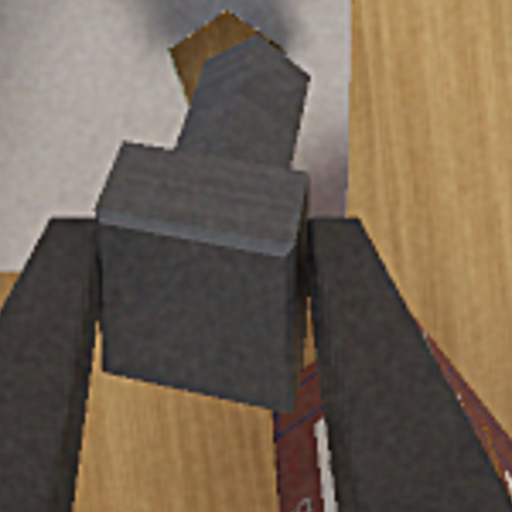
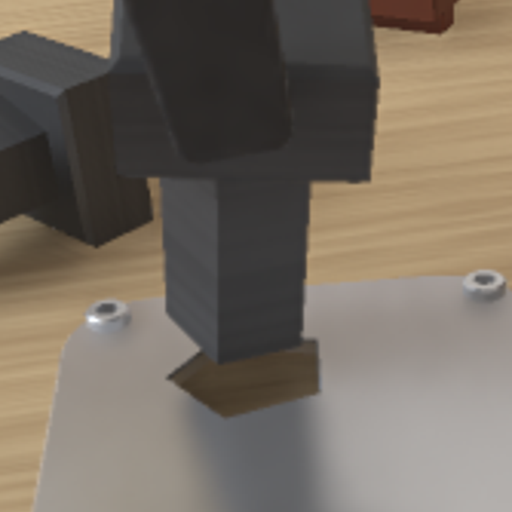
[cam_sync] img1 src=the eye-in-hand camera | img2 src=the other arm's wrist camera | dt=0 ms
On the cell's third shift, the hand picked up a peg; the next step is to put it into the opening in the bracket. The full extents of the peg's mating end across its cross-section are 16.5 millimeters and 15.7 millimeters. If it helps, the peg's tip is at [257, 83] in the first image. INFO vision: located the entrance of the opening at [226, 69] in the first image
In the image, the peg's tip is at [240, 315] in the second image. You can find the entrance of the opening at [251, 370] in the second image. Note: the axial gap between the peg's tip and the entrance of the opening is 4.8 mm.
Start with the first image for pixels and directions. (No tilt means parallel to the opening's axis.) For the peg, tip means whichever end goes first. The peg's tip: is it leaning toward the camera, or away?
toward
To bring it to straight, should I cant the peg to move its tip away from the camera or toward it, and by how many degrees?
Tip away from the camera, 6°
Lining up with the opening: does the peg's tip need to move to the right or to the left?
Left
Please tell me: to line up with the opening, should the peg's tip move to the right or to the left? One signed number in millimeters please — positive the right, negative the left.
-5
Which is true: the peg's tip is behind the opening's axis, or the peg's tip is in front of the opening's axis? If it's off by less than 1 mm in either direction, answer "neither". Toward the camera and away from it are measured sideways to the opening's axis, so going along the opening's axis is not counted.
neither
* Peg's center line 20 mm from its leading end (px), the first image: [230, 180]
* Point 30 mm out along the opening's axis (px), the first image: [231, 199]
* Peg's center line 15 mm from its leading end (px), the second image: [241, 215]
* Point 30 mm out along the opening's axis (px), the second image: [220, 127]
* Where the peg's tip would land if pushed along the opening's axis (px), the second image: [245, 350]
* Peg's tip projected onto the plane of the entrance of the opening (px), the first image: [256, 65]
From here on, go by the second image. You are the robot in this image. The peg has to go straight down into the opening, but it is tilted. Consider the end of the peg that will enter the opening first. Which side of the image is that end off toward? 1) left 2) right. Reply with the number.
1
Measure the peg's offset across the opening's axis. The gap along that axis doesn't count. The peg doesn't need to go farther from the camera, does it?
No, it doesn't.
